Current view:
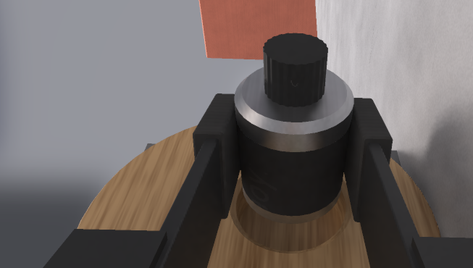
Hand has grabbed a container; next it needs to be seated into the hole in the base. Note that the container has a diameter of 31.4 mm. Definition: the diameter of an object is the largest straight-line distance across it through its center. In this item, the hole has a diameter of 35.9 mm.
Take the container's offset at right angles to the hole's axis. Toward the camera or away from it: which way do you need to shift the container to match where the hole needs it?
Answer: Toward

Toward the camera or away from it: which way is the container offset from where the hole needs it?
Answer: Away
